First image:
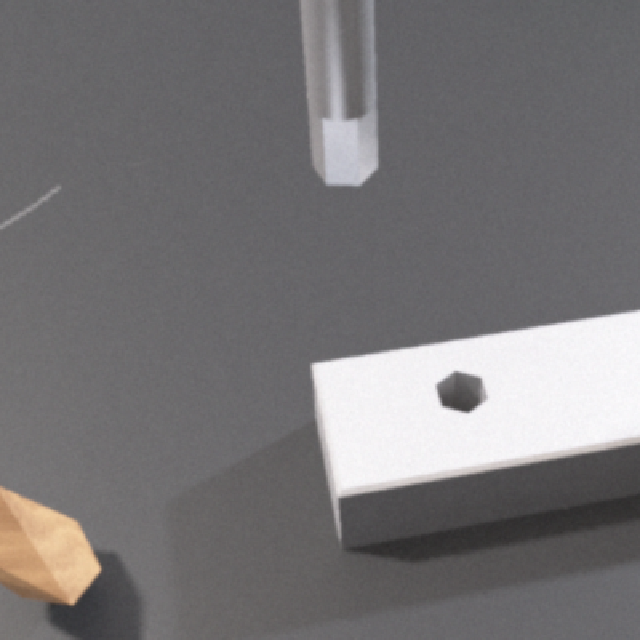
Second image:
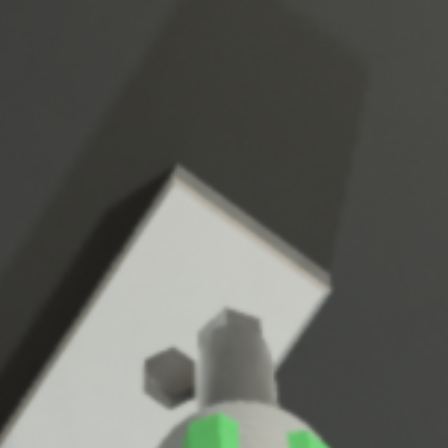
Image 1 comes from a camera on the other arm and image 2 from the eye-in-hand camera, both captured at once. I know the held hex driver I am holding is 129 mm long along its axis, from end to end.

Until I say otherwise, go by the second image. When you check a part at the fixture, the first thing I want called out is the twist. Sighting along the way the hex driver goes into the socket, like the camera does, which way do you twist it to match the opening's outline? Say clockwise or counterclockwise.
clockwise
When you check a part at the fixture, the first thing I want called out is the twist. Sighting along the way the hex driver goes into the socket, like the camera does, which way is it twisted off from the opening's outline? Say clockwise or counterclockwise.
counterclockwise
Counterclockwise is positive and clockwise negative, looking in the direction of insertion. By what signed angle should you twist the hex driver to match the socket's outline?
-16.2°
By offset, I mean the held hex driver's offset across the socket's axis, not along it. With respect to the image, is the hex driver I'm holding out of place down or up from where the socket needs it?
up
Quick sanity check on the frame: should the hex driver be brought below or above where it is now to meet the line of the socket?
Below
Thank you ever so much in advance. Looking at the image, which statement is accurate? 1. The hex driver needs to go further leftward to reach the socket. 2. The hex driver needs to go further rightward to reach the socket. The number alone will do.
1
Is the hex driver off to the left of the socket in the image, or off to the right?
It's off to the right.
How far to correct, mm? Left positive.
8.9 mm
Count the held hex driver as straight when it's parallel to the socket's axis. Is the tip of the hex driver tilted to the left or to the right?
The tip is tilted to the left.
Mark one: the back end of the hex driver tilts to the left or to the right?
right
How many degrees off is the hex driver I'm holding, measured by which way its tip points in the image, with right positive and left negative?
-1.6°
